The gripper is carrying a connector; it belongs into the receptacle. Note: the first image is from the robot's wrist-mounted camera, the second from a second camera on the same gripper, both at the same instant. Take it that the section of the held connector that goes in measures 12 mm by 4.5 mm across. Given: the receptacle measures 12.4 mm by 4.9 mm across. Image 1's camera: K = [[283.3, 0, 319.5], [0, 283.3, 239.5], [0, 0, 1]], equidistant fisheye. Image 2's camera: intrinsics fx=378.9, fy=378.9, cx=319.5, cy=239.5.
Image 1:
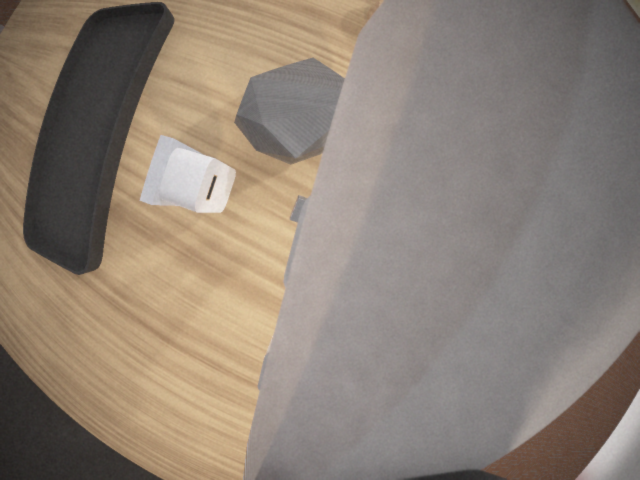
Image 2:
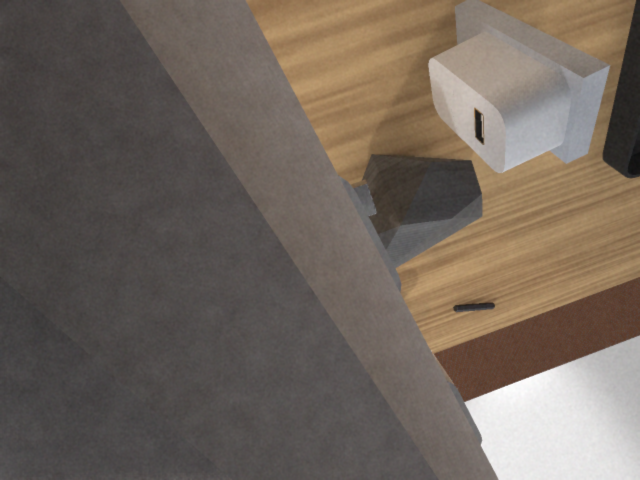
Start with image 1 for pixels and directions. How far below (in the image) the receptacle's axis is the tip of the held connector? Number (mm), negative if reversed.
-4
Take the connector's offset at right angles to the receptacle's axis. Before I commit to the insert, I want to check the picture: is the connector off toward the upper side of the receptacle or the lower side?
It's off toward the upper side in the picture.
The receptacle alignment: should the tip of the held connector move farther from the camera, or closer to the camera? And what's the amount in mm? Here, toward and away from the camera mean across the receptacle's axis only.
4 mm farther
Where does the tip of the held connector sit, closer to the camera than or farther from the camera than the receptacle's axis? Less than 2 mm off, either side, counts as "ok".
closer
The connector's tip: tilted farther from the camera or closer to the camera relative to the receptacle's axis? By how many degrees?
11° closer
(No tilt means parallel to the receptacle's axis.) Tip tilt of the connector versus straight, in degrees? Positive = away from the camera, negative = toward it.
-11°
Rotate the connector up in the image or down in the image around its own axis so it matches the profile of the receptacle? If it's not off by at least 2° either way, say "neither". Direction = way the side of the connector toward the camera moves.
up
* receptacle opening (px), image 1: [211, 187]
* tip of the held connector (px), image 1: [293, 207]
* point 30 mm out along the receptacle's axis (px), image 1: [266, 206]
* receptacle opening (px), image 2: [479, 126]
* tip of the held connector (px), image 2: [371, 196]
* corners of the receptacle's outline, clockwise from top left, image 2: [474, 108], [483, 115], [483, 144], [475, 137]
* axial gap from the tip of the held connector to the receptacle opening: 43 mm
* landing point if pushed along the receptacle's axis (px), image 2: [486, 141]
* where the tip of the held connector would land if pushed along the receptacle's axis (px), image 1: [211, 179]
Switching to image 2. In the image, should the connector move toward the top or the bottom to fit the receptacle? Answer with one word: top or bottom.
top
